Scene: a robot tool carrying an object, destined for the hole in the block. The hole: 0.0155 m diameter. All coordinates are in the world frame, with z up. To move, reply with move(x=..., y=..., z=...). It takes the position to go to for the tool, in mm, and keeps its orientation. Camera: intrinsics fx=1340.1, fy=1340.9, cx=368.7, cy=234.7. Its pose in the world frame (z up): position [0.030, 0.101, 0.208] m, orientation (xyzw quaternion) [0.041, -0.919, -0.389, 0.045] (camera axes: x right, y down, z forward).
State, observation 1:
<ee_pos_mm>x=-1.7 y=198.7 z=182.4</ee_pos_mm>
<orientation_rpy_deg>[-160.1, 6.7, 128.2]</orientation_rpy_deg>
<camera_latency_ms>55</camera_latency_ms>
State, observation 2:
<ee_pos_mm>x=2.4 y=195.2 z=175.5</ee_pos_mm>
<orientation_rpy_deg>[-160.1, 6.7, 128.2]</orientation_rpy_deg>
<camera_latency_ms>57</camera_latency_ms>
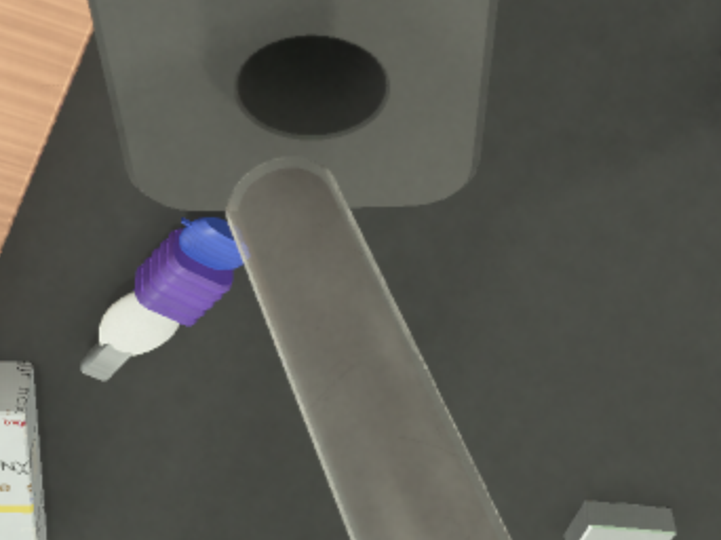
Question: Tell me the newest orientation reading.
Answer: [-160.1, 6.7, 128.2]

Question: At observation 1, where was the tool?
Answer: x=-1.7 y=198.7 z=182.4

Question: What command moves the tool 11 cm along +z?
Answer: move(x=2.4, y=195.2, z=285.5)
